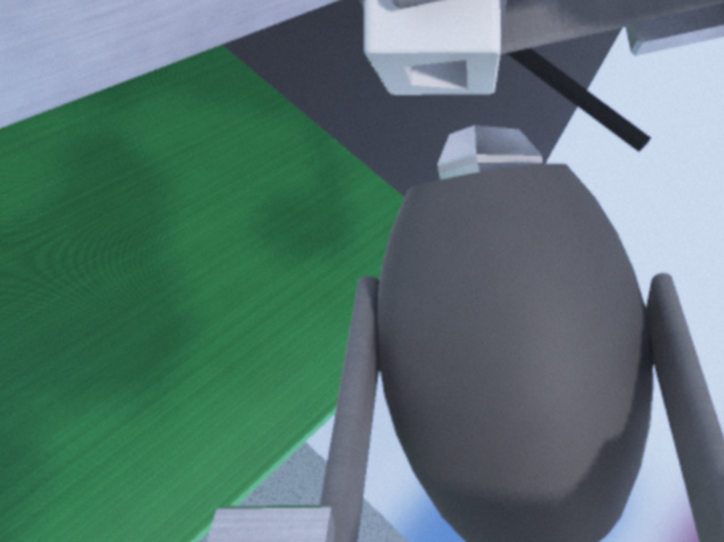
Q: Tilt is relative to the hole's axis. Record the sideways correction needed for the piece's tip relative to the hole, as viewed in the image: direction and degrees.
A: Right, 9°
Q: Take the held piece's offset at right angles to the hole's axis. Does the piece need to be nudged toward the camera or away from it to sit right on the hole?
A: Away from it
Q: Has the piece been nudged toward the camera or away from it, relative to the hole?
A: Toward it
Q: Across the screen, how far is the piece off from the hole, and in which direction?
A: 8.2 mm to the right
